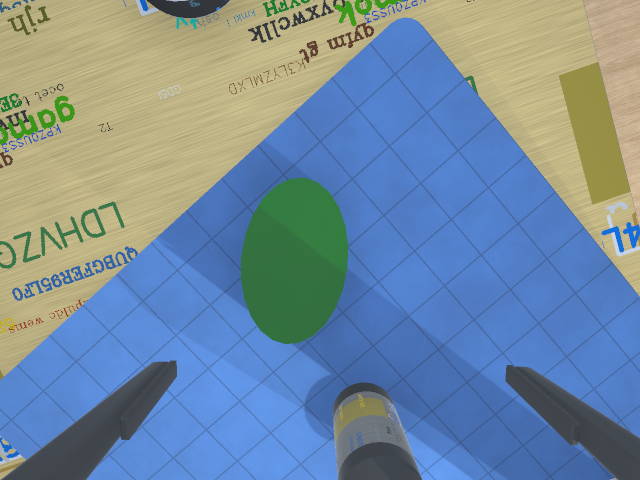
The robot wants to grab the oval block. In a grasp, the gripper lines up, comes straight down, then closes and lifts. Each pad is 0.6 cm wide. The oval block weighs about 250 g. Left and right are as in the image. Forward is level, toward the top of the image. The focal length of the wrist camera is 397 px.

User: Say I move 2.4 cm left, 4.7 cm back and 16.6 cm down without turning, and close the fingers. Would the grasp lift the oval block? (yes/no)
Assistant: no

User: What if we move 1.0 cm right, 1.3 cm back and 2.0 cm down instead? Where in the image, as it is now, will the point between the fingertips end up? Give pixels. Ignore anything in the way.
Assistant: (364, 378)

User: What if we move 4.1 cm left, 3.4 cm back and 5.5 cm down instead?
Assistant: (246, 387)

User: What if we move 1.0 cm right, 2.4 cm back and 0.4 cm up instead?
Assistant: (374, 446)
